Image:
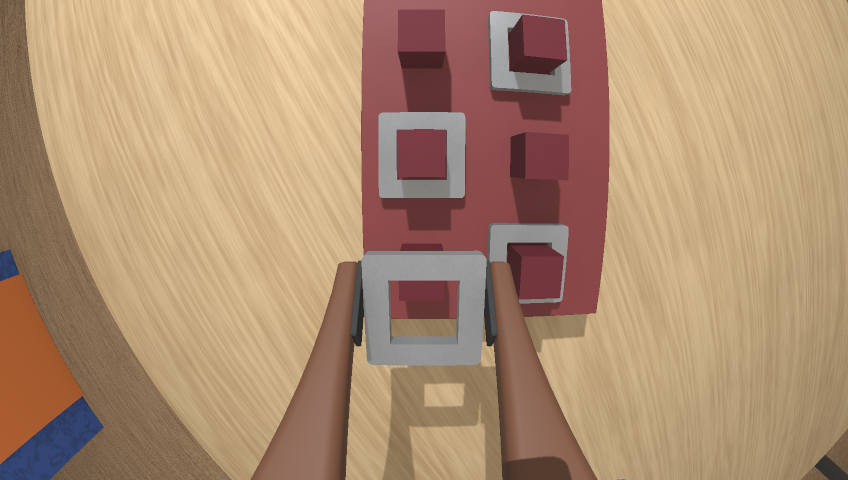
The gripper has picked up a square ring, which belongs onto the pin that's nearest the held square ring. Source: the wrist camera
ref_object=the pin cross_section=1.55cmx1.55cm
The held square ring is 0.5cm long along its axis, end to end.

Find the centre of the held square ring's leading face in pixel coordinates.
(423, 306)
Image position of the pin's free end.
(421, 279)
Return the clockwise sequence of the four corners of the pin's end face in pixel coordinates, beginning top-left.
(398, 257), (444, 257), (444, 300), (399, 300)
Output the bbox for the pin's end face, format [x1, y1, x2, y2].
[398, 257, 444, 300]
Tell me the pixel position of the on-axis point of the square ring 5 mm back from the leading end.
(424, 313)
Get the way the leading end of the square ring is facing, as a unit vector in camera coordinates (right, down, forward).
[0.00, -0.20, 0.98]
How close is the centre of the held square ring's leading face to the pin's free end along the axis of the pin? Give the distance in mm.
23.8 mm
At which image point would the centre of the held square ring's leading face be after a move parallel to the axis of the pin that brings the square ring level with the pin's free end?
(423, 280)
